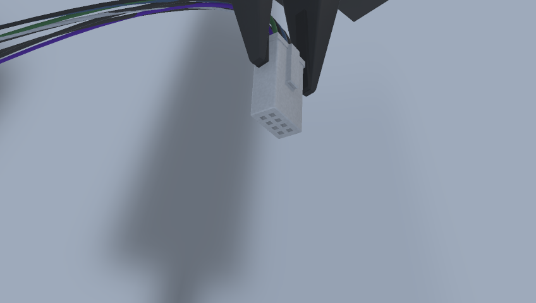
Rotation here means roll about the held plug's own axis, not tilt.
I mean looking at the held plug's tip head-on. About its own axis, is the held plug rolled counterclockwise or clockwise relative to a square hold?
clockwise
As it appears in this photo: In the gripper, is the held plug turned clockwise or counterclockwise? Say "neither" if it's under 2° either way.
clockwise
